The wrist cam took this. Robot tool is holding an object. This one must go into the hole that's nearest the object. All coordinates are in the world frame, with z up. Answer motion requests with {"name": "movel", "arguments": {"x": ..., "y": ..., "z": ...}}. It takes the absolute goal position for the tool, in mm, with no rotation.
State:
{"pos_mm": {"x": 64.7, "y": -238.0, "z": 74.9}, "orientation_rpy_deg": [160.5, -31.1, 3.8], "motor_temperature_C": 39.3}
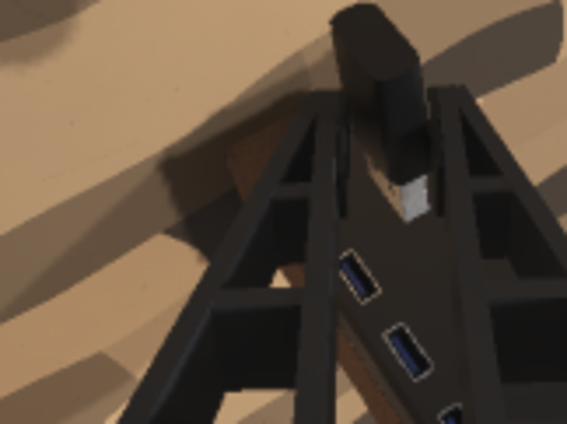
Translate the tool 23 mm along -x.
{"name": "movel", "arguments": {"x": 41.7, "y": -238.0, "z": 74.9}}
